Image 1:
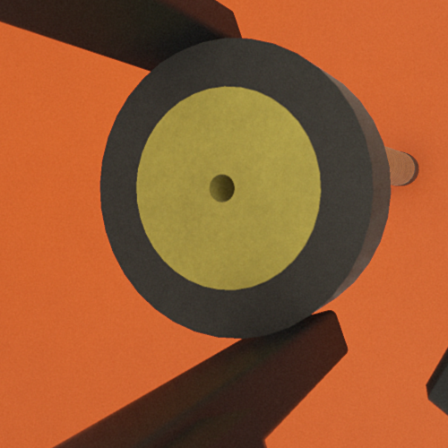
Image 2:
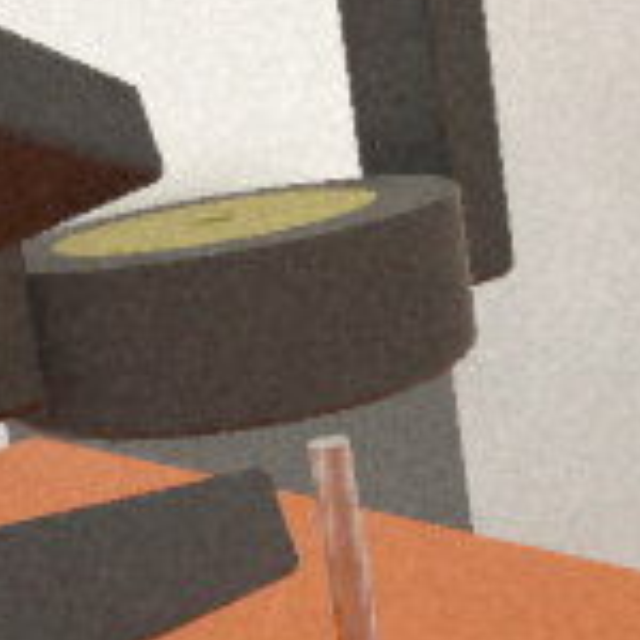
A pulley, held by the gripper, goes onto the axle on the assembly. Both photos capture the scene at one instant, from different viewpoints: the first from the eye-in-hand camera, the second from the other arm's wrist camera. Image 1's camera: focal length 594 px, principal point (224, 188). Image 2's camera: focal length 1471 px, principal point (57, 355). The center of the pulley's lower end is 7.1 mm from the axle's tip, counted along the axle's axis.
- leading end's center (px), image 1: (258, 188)
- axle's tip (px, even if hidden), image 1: (284, 147)
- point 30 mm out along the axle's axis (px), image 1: (198, 131)
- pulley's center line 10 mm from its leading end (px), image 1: (231, 188)
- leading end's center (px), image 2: (236, 372)
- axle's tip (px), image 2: (328, 442)
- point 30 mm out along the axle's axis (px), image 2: (276, 88)
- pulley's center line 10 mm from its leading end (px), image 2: (217, 256)
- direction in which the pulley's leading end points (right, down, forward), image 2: [0.17, 0.97, 0.19]
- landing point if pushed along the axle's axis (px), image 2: (248, 453)
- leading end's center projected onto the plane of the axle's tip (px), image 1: (274, 188)

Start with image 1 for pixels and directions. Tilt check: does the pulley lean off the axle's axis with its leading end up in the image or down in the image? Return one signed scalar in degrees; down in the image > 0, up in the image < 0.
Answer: 0

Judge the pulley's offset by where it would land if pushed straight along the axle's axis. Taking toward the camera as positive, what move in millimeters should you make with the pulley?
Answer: 0.9 mm

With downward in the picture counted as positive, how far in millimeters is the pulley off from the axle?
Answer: +6.7 mm

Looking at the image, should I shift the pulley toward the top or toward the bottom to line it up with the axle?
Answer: Shift it toward the top of the image.

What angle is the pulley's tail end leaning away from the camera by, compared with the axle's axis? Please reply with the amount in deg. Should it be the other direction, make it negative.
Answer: 0

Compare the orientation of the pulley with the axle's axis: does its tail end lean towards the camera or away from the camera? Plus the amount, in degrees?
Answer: 0°
